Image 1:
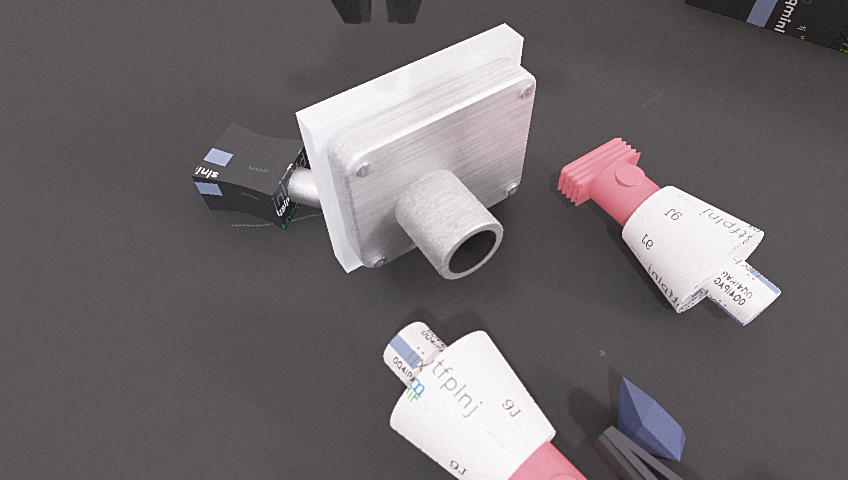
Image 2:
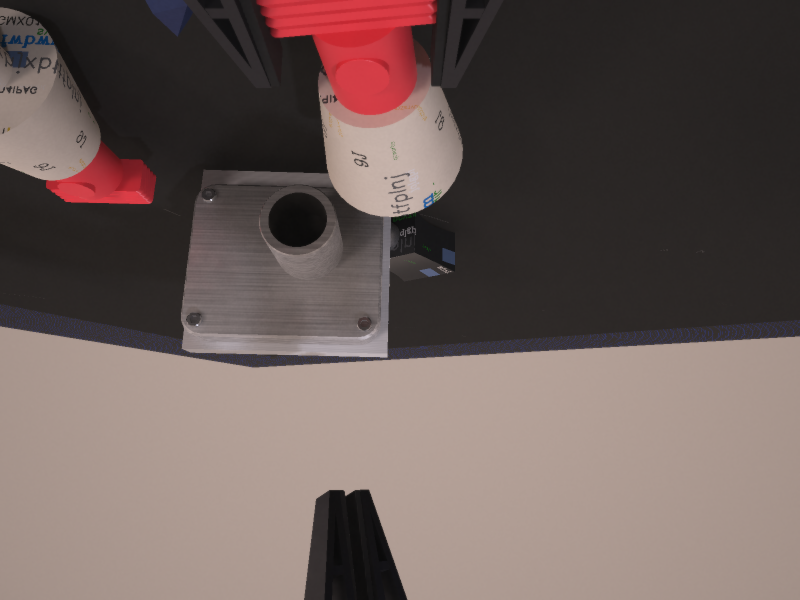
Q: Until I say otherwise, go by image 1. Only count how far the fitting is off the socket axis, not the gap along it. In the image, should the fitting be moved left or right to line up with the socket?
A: Right
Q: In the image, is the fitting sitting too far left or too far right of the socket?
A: Left
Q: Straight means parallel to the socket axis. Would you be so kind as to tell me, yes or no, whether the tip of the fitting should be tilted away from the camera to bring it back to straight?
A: Yes
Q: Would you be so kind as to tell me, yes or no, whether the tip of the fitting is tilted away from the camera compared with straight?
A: No
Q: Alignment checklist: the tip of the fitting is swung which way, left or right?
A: left
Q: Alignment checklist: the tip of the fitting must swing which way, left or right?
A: right
